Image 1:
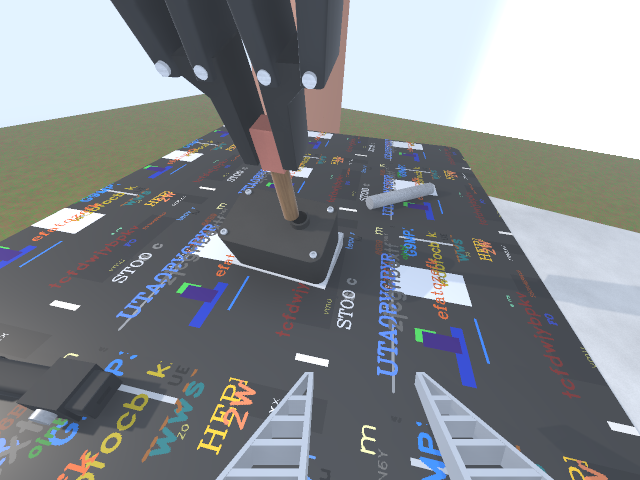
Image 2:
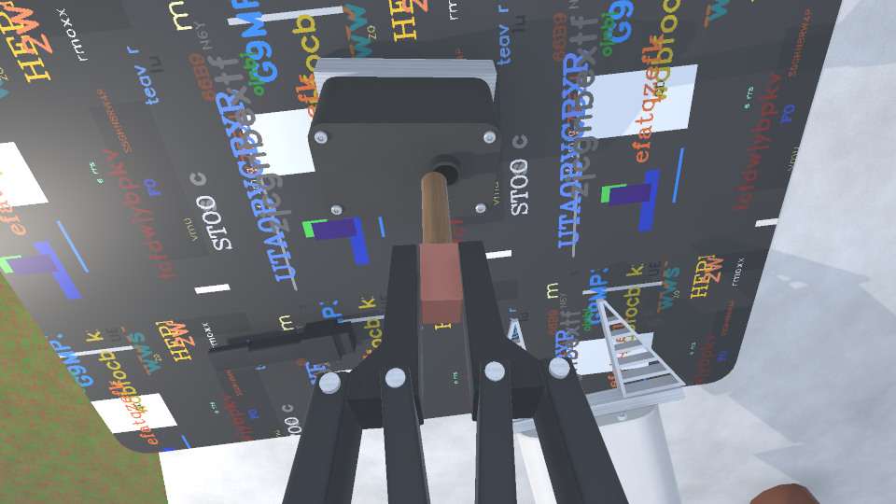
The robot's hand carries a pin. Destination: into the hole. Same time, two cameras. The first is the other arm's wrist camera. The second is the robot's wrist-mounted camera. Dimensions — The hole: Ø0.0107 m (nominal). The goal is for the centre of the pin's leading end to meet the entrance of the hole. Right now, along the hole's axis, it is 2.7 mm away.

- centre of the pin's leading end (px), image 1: (291, 214)
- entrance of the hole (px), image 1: (299, 217)
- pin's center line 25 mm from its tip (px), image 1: (284, 187)
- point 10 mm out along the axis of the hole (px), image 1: (296, 208)
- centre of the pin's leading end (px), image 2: (433, 182)
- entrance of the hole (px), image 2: (445, 175)
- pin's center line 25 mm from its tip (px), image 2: (436, 223)
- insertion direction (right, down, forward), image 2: [-0.06, -0.74, 0.67]
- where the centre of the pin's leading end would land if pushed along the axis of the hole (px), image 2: (433, 178)
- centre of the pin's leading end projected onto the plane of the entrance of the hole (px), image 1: (292, 217)
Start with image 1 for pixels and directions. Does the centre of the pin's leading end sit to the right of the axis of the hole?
no
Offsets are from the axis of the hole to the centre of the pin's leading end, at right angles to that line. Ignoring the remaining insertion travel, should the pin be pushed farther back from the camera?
No.
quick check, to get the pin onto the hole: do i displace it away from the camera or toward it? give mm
toward the camera, 1.6 mm
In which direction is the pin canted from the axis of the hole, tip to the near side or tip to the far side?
near side
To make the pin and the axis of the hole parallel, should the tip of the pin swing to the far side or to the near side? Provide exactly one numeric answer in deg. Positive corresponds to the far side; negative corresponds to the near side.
2
